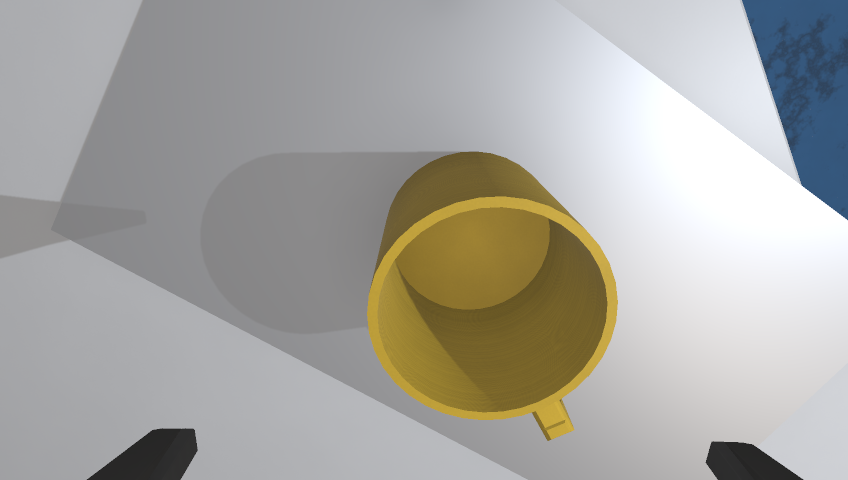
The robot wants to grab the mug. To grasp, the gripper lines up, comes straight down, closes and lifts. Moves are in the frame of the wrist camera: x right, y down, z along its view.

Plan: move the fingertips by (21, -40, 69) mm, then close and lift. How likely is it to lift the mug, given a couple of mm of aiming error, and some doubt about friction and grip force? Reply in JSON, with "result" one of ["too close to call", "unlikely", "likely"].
{"result": "unlikely"}

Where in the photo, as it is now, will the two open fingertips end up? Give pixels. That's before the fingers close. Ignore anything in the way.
(367, 218) and (646, 226)

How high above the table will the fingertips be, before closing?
89 mm

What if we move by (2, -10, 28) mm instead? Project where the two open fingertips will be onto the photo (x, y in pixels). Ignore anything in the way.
(262, 343) and (644, 353)

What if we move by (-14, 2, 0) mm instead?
(115, 448) and (625, 460)
